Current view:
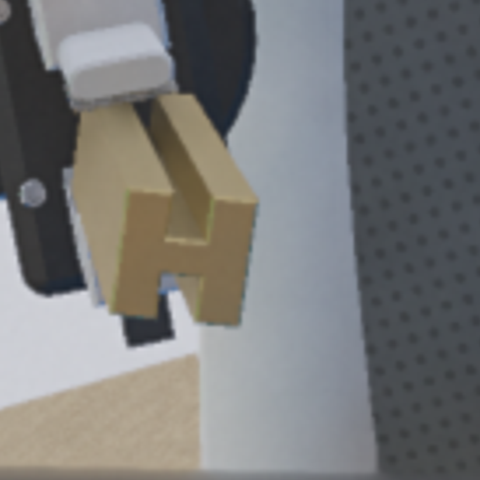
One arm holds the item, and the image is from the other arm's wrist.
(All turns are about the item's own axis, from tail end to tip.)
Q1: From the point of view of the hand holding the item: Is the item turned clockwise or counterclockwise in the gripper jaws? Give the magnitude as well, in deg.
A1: Counterclockwise, 18°

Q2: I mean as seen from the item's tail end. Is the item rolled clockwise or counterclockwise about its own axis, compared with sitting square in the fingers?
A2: Counterclockwise
